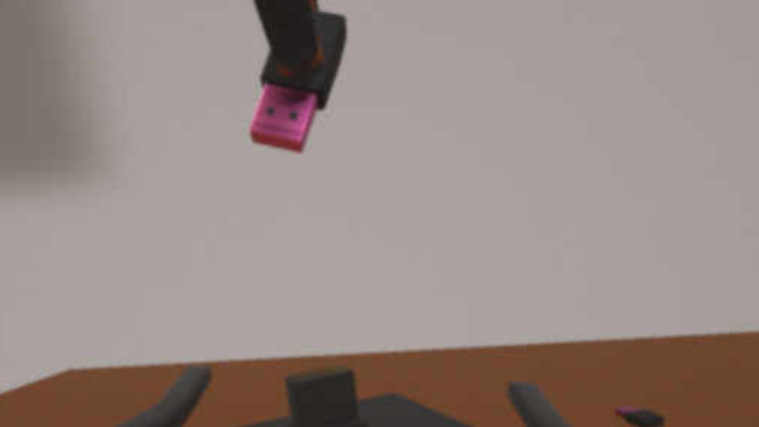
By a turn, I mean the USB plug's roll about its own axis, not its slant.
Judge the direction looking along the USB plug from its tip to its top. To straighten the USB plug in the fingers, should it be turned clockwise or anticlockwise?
clockwise
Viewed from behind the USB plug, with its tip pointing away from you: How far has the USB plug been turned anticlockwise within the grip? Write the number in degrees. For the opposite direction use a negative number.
-12
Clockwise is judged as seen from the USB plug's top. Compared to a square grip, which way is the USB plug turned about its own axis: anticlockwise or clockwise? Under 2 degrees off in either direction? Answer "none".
clockwise
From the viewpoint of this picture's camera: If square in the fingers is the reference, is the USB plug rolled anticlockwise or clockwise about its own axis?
anticlockwise
